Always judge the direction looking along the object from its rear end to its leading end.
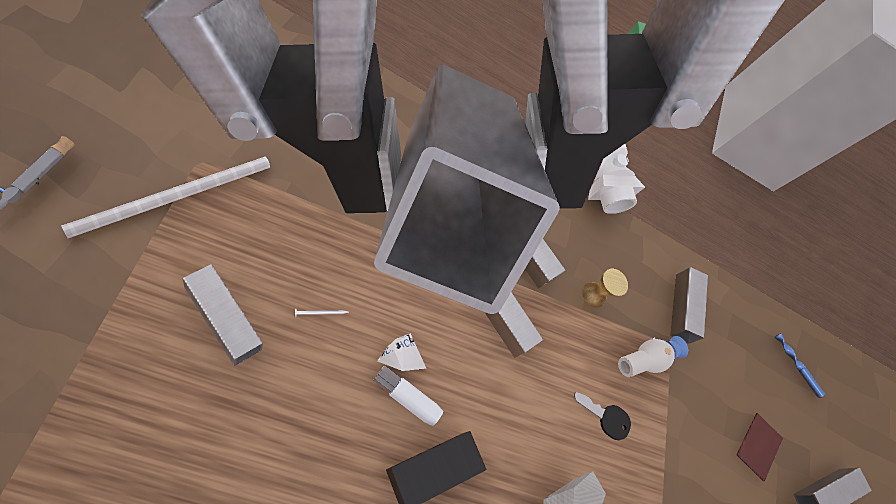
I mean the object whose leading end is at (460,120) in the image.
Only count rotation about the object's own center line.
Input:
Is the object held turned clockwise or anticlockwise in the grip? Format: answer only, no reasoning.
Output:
clockwise
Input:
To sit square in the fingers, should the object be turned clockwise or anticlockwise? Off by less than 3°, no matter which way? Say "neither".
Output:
anticlockwise
